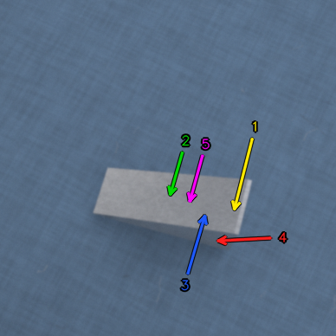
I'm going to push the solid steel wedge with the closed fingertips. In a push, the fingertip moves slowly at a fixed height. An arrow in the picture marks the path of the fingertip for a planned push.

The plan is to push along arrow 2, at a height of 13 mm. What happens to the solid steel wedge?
It slides, and turns counterclockwise by about 25° (seen from above).
